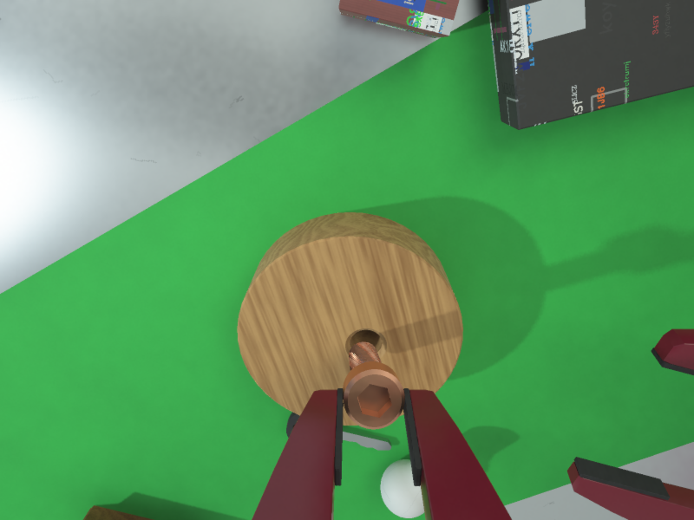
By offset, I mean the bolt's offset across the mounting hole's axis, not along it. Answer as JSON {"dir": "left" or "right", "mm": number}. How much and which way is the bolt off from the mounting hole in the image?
{"dir": "left", "mm": 1.5}
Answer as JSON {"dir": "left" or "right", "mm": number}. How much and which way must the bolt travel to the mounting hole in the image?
{"dir": "right", "mm": 1.5}
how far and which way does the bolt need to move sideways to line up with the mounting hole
1.5 mm right
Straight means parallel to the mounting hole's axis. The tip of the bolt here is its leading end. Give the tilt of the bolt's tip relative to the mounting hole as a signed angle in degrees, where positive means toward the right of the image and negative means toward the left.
-4°
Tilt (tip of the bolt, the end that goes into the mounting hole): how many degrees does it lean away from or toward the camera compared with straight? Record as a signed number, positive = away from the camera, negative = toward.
20°
